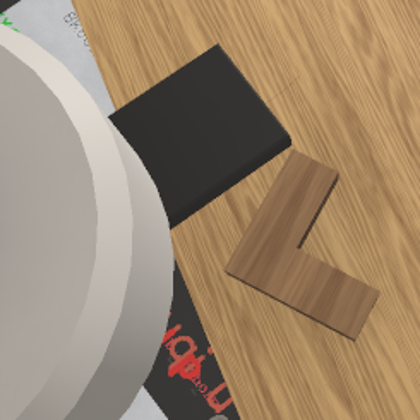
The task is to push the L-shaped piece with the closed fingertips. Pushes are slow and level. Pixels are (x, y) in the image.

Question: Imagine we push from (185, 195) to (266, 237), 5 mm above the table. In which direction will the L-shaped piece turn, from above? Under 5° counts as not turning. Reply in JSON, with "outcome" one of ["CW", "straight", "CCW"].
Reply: {"outcome": "straight"}
